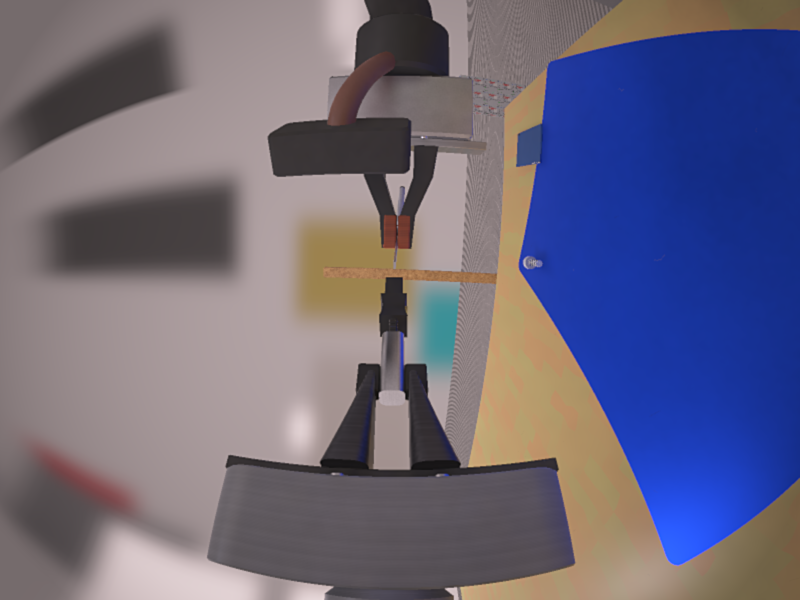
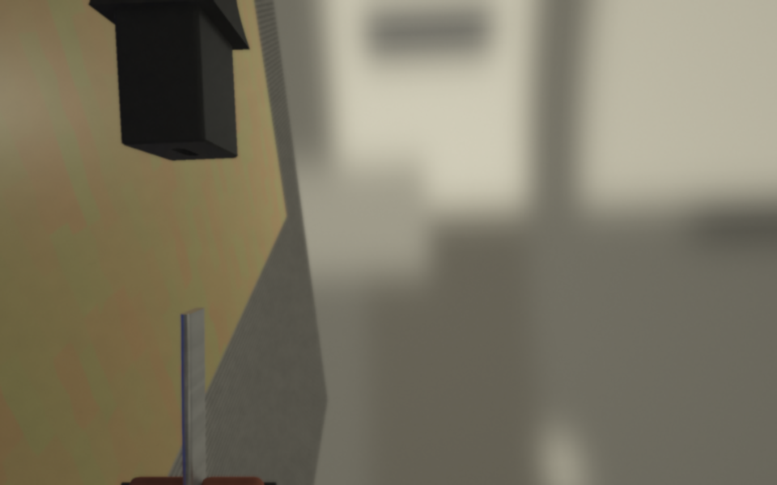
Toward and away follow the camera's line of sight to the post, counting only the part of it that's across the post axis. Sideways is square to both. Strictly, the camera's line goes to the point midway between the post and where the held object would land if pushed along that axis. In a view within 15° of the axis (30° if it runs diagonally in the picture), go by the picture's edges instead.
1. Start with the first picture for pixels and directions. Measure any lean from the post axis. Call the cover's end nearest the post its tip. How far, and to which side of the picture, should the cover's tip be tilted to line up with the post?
2° to the right
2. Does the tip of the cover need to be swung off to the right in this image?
Yes.
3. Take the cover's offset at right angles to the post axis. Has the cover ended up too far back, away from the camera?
Yes
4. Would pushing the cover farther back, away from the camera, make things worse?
Yes
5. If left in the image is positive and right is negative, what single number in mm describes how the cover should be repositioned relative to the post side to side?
+1 mm
